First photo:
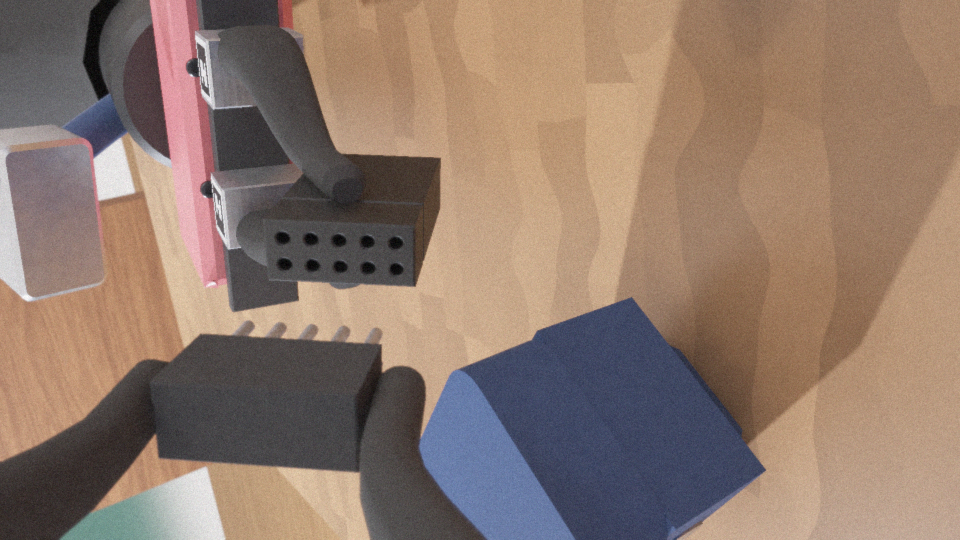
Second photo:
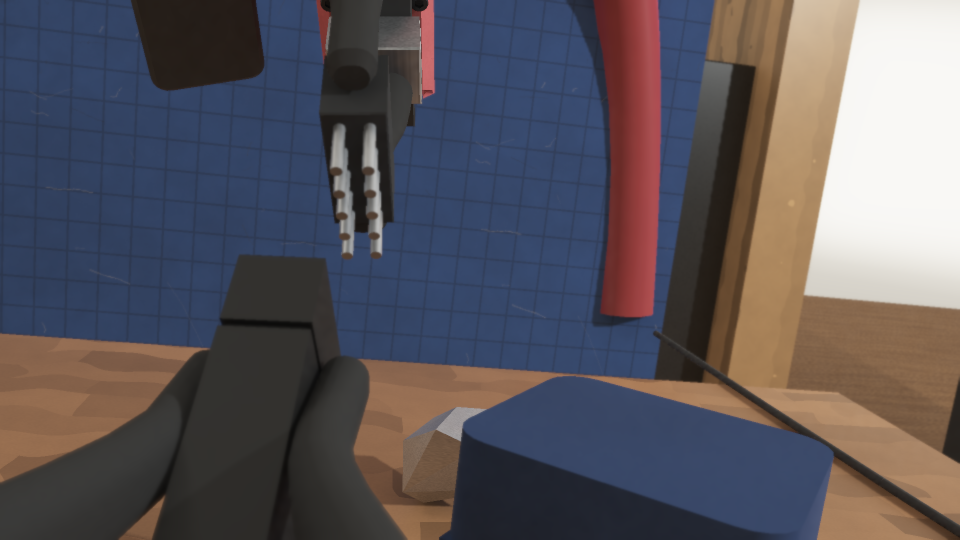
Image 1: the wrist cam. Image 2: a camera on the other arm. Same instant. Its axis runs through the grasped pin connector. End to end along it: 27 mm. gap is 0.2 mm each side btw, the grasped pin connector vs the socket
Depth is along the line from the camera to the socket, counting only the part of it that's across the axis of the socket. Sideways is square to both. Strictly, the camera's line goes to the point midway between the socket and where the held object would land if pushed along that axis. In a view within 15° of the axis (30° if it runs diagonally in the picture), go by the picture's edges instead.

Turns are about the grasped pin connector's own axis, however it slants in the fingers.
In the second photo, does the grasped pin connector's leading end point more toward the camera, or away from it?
Toward
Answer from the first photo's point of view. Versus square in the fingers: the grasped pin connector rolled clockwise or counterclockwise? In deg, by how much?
0°
